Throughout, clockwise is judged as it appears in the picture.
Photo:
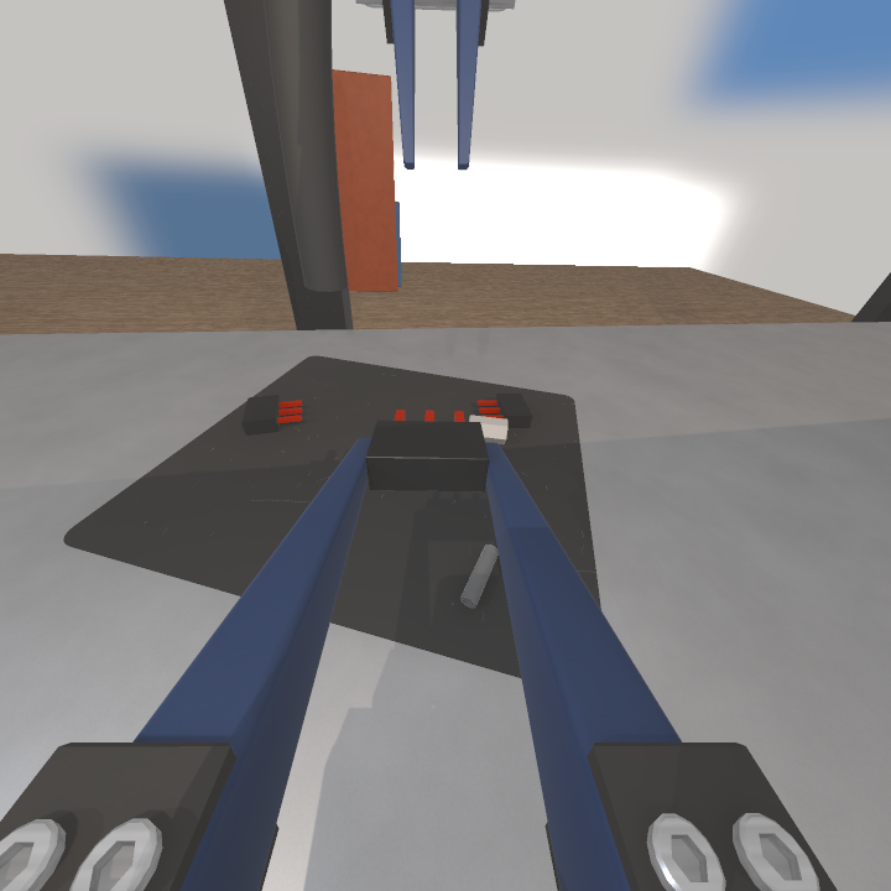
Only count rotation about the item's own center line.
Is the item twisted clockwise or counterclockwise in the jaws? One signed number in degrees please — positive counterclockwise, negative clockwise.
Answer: 1
